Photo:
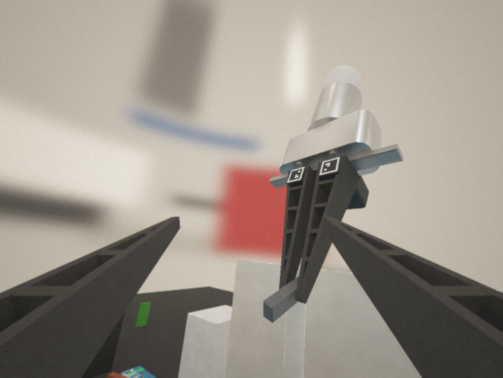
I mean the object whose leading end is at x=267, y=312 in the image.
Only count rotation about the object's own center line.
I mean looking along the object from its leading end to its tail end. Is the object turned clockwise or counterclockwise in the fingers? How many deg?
clockwise, 16°

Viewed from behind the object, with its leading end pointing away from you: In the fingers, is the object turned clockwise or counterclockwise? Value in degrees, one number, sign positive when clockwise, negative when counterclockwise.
-16

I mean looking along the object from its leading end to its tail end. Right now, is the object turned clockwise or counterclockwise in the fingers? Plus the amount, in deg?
clockwise, 16°

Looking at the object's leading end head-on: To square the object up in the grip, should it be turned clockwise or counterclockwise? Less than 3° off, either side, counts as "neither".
counterclockwise
